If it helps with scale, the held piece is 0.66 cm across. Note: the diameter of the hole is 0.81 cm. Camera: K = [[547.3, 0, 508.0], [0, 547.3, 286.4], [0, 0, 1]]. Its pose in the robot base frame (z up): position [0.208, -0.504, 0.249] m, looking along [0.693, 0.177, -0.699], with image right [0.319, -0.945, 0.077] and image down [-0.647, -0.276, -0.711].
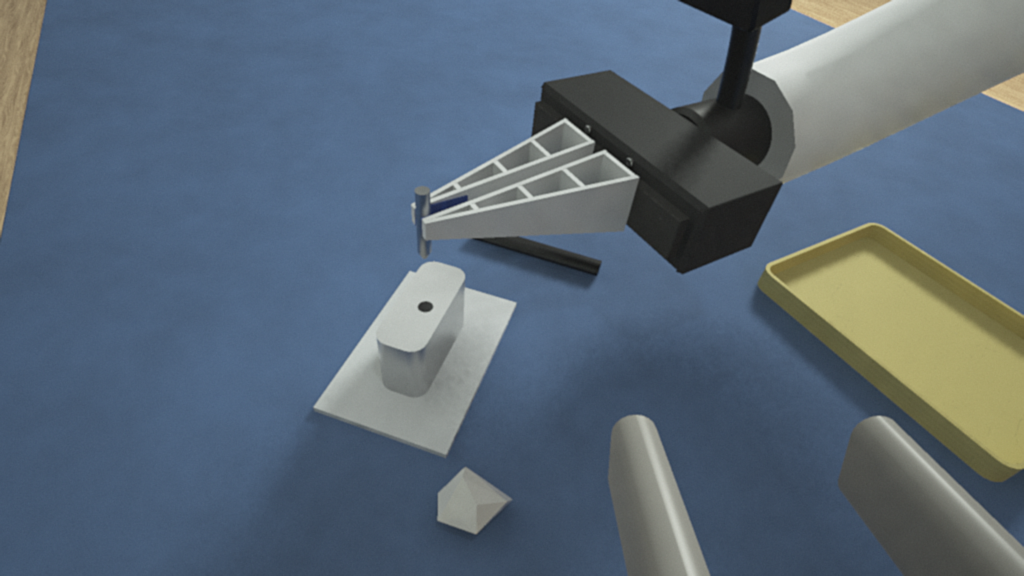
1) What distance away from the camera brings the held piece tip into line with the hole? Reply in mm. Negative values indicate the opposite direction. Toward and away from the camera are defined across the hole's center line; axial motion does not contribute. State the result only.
-0.2

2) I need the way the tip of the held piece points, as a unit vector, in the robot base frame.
[-0.01, 0.00, -1.00]

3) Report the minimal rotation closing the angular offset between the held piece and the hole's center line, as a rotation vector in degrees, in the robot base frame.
[0, 0, 0]

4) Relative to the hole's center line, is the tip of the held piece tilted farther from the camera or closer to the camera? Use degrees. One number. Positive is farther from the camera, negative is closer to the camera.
0

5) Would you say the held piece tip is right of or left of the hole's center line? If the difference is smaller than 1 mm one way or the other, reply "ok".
ok

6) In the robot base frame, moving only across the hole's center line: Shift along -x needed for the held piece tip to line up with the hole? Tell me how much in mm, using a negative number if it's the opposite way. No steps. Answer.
0.4
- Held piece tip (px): [424, 257]
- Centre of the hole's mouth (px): [425, 306]
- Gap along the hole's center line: 34.0 mm
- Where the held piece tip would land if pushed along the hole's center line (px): [426, 306]
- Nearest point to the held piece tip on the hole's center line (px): [423, 257]
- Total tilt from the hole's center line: 0°
